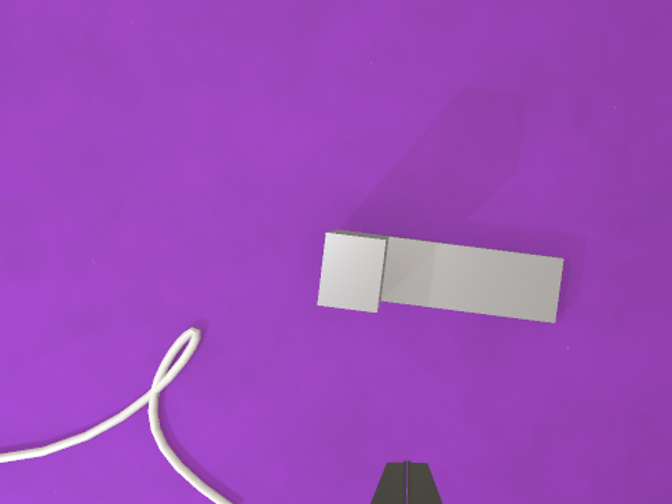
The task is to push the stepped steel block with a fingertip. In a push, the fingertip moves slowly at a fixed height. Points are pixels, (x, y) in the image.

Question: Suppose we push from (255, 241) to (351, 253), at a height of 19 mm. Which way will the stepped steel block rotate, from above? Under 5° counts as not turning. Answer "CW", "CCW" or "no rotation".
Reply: no rotation
